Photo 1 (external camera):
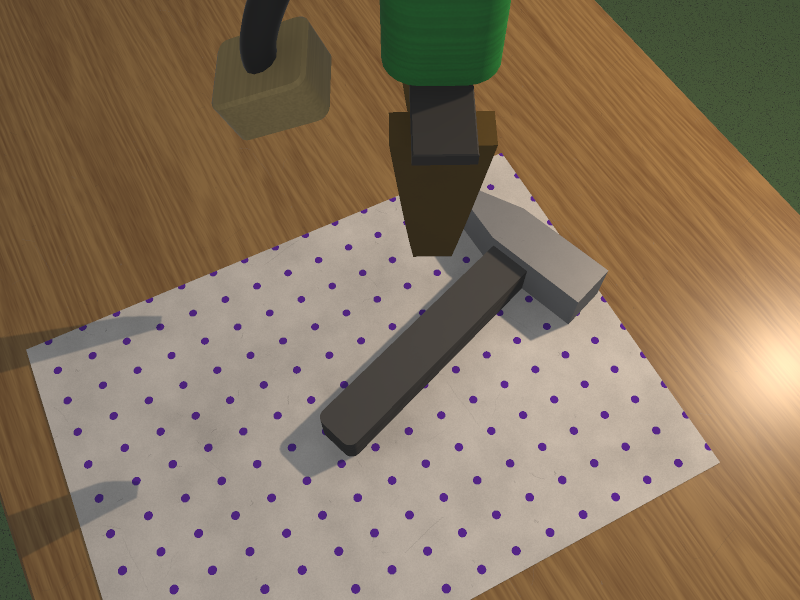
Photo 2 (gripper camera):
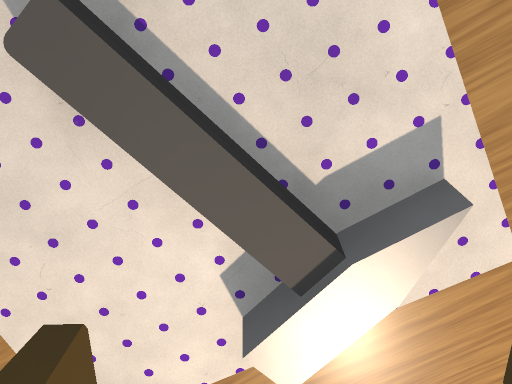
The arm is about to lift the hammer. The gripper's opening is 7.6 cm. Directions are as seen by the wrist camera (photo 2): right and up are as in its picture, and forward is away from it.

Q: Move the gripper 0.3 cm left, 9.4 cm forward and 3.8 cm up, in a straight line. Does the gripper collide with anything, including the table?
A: No.

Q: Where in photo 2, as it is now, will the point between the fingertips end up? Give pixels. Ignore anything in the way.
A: (272, 171)

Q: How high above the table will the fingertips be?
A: 4.2 cm

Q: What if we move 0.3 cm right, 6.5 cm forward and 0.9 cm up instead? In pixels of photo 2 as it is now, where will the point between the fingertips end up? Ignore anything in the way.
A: (291, 258)
